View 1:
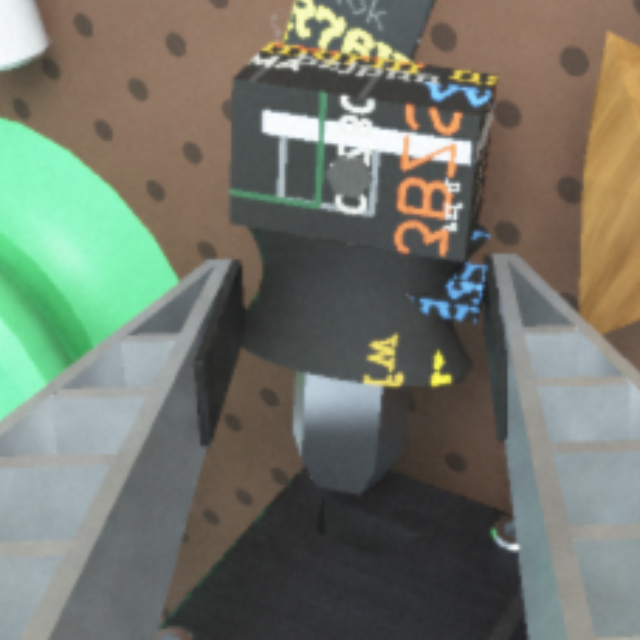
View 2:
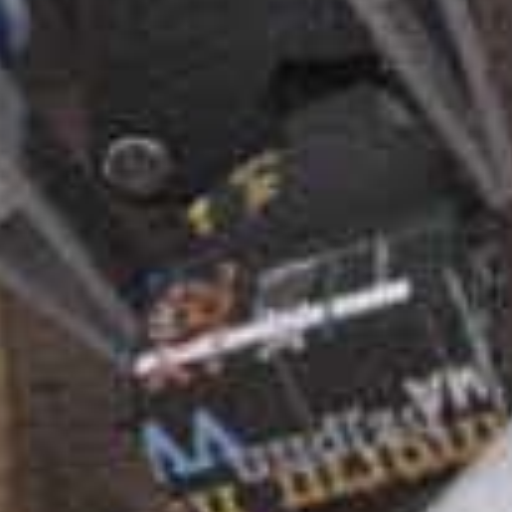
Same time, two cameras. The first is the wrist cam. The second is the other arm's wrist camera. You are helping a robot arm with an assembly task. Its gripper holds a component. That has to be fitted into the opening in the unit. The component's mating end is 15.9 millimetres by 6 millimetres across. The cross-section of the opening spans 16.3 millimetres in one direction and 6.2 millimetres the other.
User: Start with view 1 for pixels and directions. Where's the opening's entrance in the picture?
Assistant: (358, 529)
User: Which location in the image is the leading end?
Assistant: (341, 482)
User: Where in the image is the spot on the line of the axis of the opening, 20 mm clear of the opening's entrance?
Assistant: (349, 419)
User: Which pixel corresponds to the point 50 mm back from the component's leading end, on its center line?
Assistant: (365, 145)
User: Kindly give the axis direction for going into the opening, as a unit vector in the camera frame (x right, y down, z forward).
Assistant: [0.01, 0.87, 0.49]
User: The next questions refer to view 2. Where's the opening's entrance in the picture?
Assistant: (328, 84)
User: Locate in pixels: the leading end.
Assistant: (349, 107)
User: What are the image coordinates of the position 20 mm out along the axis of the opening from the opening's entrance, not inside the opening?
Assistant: (329, 147)
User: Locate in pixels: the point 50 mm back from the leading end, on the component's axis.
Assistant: (321, 367)
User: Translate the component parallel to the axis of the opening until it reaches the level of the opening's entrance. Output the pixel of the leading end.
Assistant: (348, 82)
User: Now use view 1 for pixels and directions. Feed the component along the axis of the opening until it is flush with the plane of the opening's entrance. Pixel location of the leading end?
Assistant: (345, 525)
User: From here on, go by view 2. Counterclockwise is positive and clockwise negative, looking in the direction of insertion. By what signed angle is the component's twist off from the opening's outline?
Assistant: +18°
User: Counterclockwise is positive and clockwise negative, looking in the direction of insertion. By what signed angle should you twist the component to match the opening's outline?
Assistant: -18°
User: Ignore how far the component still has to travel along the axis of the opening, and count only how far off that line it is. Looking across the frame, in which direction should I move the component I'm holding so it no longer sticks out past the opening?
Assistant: To the left.
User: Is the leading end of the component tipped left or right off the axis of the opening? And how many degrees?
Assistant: Right, 3°
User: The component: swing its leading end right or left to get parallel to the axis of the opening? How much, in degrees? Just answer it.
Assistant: Left, 3°
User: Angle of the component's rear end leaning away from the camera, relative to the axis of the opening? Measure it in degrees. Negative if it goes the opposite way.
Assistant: 8
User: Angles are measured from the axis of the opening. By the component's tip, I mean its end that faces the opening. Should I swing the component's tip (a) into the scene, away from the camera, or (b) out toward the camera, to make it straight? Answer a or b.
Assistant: a
